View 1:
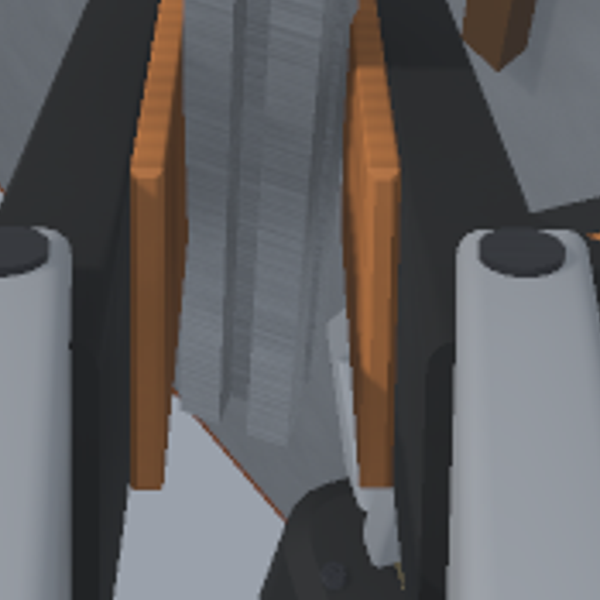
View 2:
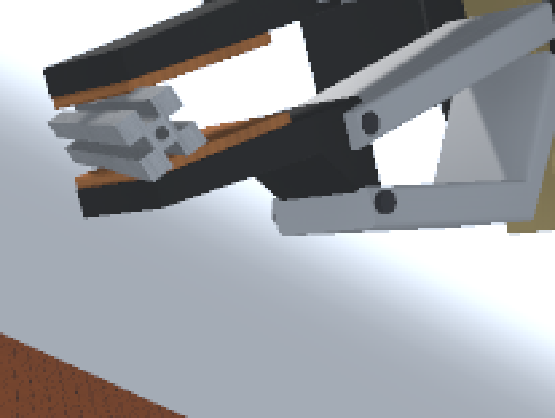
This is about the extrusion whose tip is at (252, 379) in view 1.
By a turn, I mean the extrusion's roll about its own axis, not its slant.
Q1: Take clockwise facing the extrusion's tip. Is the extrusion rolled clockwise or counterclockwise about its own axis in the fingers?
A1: Counterclockwise

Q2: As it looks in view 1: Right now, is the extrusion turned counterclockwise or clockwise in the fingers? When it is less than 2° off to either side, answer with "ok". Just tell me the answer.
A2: Clockwise

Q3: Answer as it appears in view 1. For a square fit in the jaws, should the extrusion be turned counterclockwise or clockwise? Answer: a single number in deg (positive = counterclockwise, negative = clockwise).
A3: 19

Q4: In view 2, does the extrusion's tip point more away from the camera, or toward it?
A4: Toward

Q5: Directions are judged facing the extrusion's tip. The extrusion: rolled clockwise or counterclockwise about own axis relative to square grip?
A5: Counterclockwise
